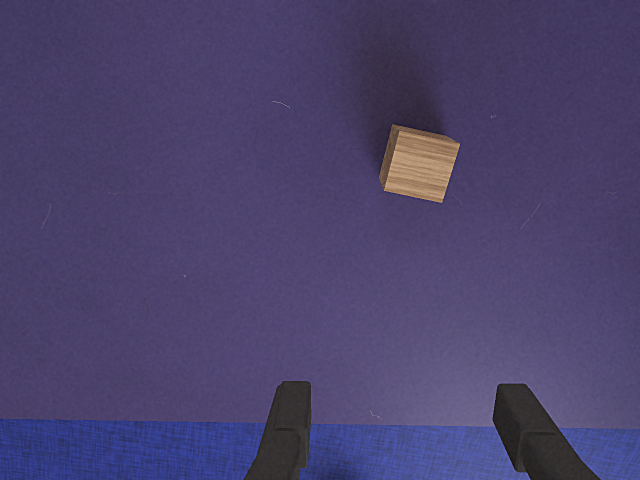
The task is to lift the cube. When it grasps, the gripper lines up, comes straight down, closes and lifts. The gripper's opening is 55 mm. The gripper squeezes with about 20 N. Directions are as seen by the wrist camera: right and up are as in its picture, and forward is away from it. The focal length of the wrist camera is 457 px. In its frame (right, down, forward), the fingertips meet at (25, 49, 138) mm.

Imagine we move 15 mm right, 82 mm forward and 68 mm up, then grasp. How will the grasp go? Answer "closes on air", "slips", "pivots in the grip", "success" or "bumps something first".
slips

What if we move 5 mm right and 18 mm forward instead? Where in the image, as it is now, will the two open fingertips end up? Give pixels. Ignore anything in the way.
(327, 381) and (489, 383)

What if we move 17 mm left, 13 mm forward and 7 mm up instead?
(260, 366) and (427, 368)

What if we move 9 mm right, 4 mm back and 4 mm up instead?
(339, 389) and (527, 392)

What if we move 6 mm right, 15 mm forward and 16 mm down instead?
(329, 433) and (495, 436)

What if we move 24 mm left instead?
(233, 399) and (415, 402)

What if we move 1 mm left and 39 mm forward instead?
(309, 365) and (452, 366)

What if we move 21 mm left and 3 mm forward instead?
(243, 397) and (422, 399)

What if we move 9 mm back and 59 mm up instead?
(310, 202) and (506, 202)
